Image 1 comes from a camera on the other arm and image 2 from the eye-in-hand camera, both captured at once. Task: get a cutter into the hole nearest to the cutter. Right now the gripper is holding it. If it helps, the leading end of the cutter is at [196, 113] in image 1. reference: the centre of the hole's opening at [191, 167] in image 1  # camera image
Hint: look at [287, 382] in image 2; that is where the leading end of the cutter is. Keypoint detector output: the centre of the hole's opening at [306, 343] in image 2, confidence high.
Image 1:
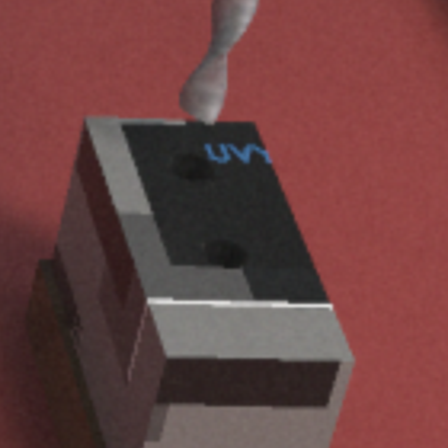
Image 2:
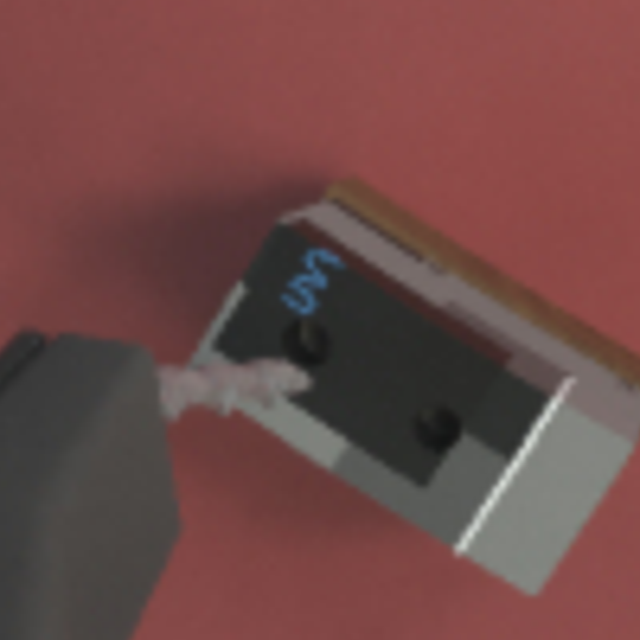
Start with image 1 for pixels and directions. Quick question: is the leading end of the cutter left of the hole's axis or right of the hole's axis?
left

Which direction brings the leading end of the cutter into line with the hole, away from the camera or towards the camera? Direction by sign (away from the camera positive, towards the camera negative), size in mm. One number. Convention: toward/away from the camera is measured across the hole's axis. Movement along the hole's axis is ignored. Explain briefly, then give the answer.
Image 1: leading end at [196, 113], hole at [191, 167]
Image 2: leading end at [287, 382], hole at [306, 343]
Let g be the gap along the axis, d the offset away from image 1's camera, and s the offset to the right in image 1
s ≈ -0.8 mm
In image 1 it looks 5.2 mm out along the axis: 0.82 g + 0.57 d = 5.2
In image 2 it looks 1.9 mm across the axis (down is positive): -1.0 d - 0.03 s = 1.9
Solving: g = 7.6 mm, d = -1.9 mm
Final answer: 1.9

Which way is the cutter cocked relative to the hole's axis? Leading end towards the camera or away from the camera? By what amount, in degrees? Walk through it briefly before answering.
Leading end at [196, 113]
10 mm back along its center line: [227, 23]
If it were straight, that would be at [217, 28]
The difference has a component of 8.1 px away from the camera
At about 5.54 px/mm, that's 8.1 / 5.54 = 1.5 mm
Its rear end leans asin(1.5 / 10) = 9° that way, so its leading end points towards the camera
Final answer: towards, 9 deg

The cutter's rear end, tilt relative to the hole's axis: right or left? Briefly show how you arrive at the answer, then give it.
Leading end at [196, 113]
10 mm back along its center line: [227, 23]
If it were straight, that would be at [217, 28]
The difference has a component of 8.3 px right
At about 10.69 px/mm, that's 8.3 / 10.69 = 0.8 mm
Its rear end leans asin(0.8 / 10) = 5° that way, so its leading end points left
Final answer: right
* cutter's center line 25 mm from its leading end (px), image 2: [176, 394]
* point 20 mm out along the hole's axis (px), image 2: [234, 388]
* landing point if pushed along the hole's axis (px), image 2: [312, 365]
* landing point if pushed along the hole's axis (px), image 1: [180, 175]
